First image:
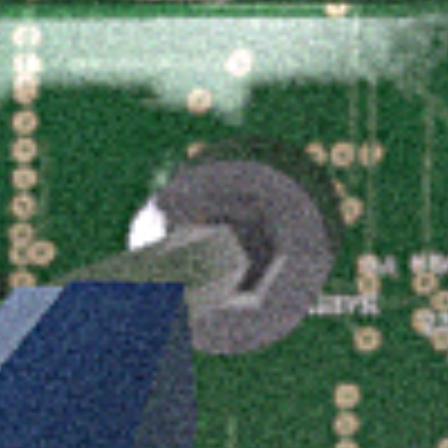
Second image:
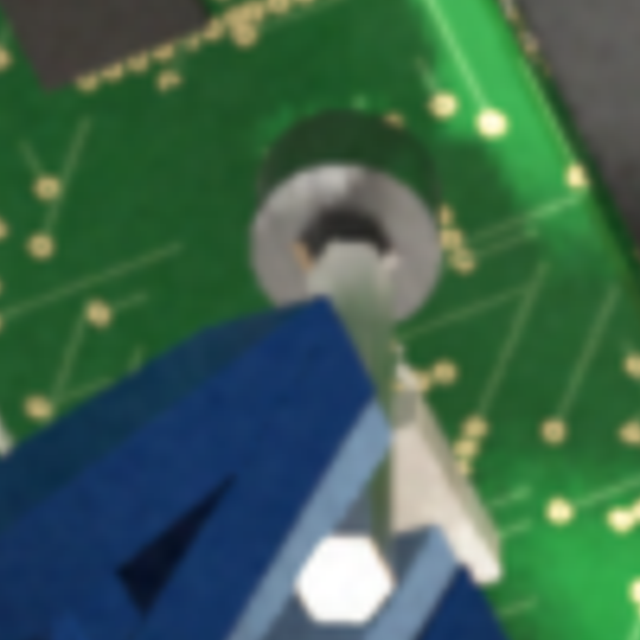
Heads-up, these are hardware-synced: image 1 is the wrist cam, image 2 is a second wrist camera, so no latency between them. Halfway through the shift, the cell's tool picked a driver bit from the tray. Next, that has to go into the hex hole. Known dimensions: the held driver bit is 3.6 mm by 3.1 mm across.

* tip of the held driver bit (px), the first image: (208, 263)
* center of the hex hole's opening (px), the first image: (229, 257)
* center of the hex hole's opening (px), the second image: (346, 250)
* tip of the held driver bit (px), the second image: (350, 277)
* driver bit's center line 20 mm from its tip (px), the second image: (344, 453)
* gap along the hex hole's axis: 3.2 mm
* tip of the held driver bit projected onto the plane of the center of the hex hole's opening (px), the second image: (352, 239)
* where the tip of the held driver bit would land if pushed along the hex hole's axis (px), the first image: (220, 245)

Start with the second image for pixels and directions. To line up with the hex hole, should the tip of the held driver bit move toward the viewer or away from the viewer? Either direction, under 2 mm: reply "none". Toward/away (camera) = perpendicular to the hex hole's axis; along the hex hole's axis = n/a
none

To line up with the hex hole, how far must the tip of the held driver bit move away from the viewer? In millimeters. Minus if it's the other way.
0.6

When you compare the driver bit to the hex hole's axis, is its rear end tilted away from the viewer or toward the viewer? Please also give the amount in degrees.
11 degrees toward

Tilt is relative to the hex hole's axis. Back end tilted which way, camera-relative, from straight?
Toward the camera.

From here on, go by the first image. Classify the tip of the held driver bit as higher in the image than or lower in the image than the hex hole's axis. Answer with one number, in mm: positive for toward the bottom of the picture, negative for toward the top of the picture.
-0.5
